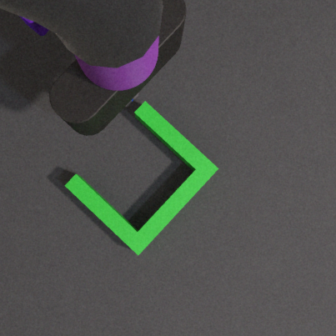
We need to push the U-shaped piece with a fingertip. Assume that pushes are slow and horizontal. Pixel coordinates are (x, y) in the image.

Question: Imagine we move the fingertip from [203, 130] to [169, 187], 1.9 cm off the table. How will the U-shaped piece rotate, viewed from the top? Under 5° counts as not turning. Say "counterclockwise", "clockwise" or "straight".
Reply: clockwise
